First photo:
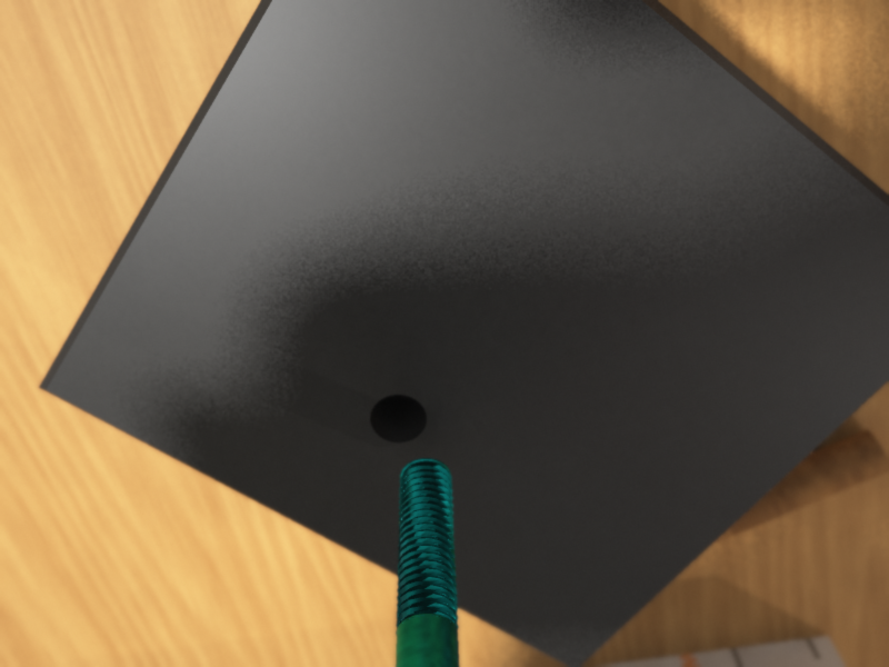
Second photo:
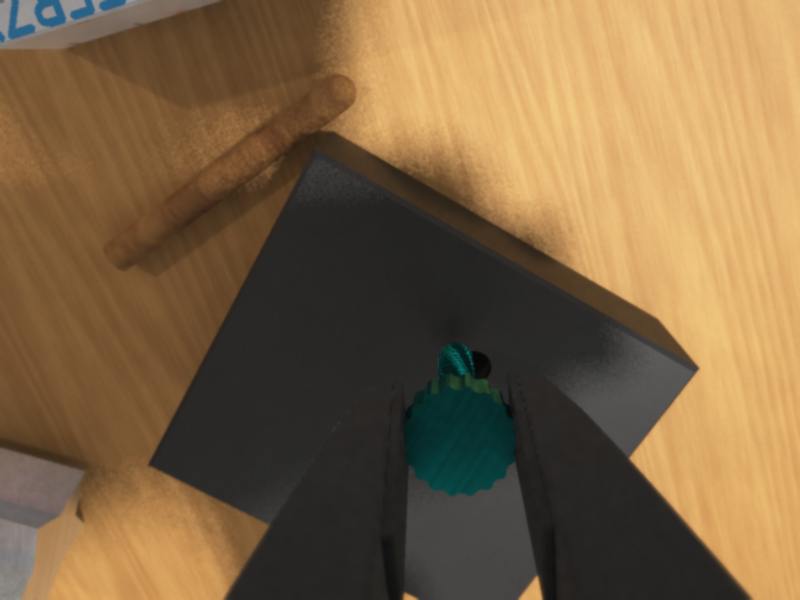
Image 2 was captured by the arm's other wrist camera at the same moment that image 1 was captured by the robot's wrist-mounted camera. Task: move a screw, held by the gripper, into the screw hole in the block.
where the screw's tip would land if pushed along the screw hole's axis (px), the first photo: (425, 449)
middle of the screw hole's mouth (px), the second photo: (473, 367)
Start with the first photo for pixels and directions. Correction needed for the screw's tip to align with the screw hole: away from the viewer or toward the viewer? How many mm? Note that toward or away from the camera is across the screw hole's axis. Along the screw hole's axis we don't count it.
toward, 4.3 mm
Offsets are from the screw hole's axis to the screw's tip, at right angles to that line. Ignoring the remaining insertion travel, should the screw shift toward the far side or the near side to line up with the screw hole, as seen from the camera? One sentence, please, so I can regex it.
It should shift toward the near side.
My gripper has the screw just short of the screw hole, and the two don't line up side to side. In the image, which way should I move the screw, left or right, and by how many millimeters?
Left, 3.4 mm
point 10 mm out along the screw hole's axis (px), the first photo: (395, 469)
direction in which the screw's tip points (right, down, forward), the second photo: [0.06, -0.17, 0.98]
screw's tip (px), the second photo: (455, 358)
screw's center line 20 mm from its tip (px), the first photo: (427, 628)
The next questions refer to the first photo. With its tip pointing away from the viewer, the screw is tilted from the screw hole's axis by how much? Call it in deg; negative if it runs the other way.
-9
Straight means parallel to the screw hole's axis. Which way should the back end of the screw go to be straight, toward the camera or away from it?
Toward the camera, by 9°.
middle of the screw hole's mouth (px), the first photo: (398, 419)
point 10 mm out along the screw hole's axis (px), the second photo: (476, 391)
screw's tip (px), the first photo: (425, 475)
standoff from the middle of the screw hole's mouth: 5.0 mm
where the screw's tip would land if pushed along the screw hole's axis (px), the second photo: (454, 347)
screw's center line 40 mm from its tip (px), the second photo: (459, 441)
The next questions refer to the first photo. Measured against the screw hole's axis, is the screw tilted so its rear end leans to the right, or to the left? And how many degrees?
right, 1 deg
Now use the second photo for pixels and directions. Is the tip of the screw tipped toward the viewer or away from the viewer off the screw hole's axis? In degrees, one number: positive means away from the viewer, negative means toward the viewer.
9
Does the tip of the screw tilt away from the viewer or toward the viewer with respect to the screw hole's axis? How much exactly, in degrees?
away, 9 deg
